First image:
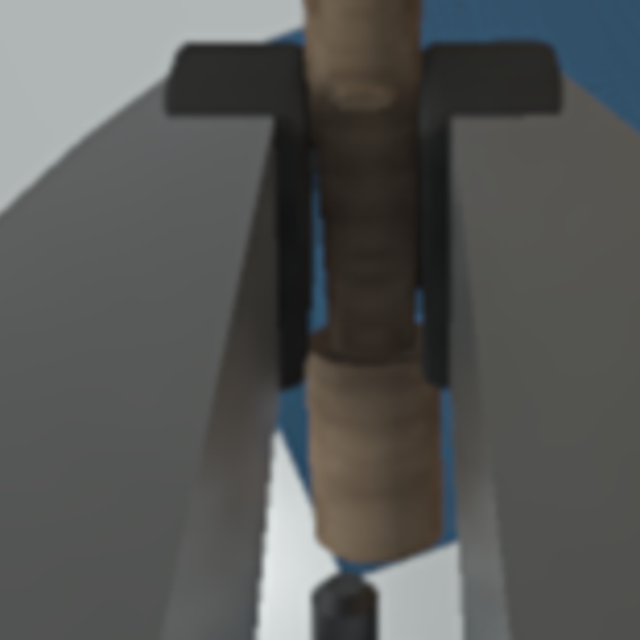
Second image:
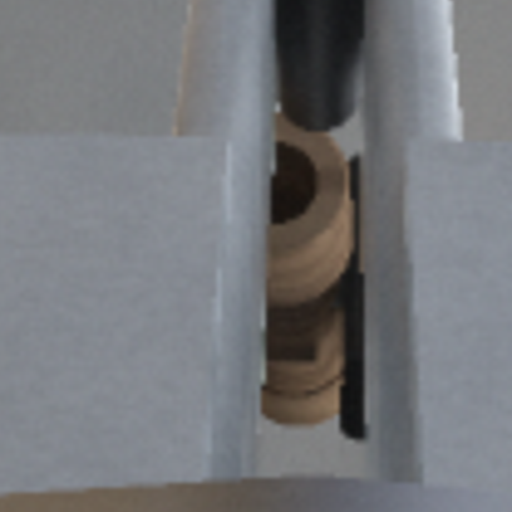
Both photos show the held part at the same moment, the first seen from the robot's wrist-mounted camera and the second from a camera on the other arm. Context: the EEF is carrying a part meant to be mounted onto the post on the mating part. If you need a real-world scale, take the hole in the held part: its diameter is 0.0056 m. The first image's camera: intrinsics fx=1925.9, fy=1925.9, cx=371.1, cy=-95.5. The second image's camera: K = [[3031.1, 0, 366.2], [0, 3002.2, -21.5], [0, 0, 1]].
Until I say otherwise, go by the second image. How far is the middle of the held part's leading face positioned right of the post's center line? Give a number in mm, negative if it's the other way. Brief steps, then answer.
Leading end at (275, 182), post at (317, 100)
Gap along the axis ≈ 6.5 mm
Pushed straight on, it lands at (274, 144)
Its miss has a component of 43.6 px left
Scale that way ≈ 16.01 px/mm
Offset = 43.6 / 16.01 = 2.7 mm
So: -2.7
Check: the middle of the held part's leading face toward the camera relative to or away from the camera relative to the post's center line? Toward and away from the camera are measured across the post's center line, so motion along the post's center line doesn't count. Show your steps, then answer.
The second image: leading end at (275, 182), post at (317, 100)
The first image: leading end at (378, 533), post at (344, 583)
Let g be the gap along the axis, d the offset away from the second image's camera, and s the offset to the right in the second image
s ≈ -2.7 mm
In the second image it looks 5.4 mm out along the axis: 0.39 g - 0.92 d - 0.02 s = 5.4
In the first image it looks 3.4 mm out along the axis: 0.81 g + 0.58 d + 0.03 s = 3.4
Solving: g = 6.5 mm, d = -3.1 mm
So: Toward
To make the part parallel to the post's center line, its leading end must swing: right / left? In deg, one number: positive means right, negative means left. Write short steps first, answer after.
Leading end at (275, 182)
50 mm back along its center line: (295, 341)
If it were straight, that would be at (279, 412)
The difference has a component of 16.5 px right
At about 12.59 px/mm, that's 16.5 / 12.59 = 1.3 mm
Its tail end leans asin(1.3 / 50) = 1° that way, so its leading end points left
So: 1
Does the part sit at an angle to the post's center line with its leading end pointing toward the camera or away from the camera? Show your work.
Leading end at (275, 182)
50 mm back along its center line: (295, 341)
If it were straight, that would be at (279, 412)
The difference has a component of 69.7 px away from the camera
At about 11.97 px/mm, that's 69.7 / 11.97 = 5.8 mm
Its tail end leans asin(5.8 / 50) = 7° that way, so its leading end points toward the camera
So: Toward
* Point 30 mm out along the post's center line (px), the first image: (339, 221)
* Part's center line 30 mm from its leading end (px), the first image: (366, 137)
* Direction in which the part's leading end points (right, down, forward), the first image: [0.03, 0.99, 0.16]
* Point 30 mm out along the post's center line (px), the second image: (315, 262)
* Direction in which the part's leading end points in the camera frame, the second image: [0.00, -0.32, -0.95]
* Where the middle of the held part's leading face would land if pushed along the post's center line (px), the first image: (379, 608)
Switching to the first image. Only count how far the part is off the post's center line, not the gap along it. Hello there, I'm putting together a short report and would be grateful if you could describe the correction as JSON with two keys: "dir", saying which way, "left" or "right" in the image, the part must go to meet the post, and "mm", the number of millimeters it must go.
{"dir": "left", "mm": 2.6}
